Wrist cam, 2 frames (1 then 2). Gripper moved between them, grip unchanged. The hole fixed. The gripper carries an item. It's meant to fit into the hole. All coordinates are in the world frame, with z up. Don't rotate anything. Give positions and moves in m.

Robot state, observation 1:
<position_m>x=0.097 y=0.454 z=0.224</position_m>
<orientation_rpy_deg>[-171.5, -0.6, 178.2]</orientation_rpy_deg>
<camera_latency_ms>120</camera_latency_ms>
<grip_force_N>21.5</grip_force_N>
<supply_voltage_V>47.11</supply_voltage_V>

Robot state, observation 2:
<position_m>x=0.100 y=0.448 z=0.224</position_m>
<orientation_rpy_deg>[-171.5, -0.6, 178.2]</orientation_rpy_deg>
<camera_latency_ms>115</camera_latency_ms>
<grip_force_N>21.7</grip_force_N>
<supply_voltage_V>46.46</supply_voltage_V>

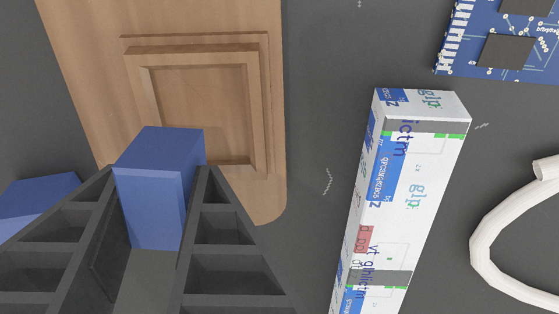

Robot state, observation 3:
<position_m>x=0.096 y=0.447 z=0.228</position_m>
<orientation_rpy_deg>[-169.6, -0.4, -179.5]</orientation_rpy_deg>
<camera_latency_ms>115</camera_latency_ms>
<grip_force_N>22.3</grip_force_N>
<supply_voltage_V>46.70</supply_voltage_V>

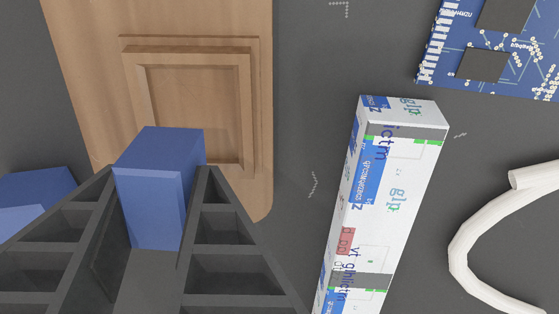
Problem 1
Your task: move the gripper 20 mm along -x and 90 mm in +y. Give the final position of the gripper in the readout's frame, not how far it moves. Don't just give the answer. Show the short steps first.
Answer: Now at x=0.096 y=0.447 z=0.228
Move by x=-0.020 y=0.090 z=0.000
x: 0.096 - 0.020 = 0.076
y: 0.447 + 0.090 = 0.537
z: 0.228 + 0.000 = 0.228
Answer: x=0.076 y=0.537 z=0.228
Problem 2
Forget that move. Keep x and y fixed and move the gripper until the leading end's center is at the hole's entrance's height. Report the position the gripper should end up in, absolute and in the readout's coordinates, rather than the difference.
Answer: x=0.096 y=0.447 z=0.217
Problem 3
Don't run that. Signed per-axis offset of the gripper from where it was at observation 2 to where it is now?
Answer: x=-0.004 y=-0.001 z=0.004
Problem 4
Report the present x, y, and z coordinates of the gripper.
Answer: x=0.096 y=0.447 z=0.228
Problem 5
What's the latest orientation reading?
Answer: [-169.6, -0.4, -179.5]
